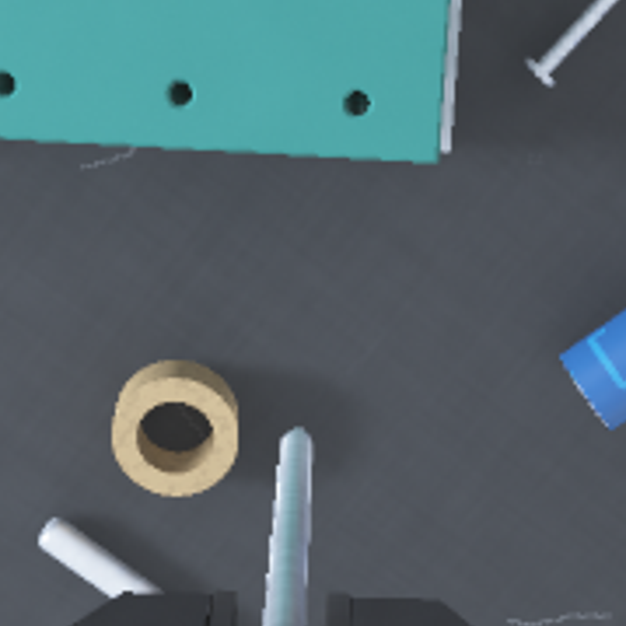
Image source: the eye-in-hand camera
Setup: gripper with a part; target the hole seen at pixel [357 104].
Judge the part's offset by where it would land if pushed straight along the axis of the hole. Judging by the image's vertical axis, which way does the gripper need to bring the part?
Up

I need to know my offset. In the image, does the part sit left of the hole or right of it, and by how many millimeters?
Left of it, 1.7 mm

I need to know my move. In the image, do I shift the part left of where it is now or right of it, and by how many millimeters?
Right of it, 1.7 mm

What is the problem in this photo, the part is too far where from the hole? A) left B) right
A

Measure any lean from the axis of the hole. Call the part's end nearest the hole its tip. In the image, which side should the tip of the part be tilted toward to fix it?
Right

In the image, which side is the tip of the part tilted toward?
Left

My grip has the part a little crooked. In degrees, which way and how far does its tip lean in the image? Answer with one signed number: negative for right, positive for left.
3°
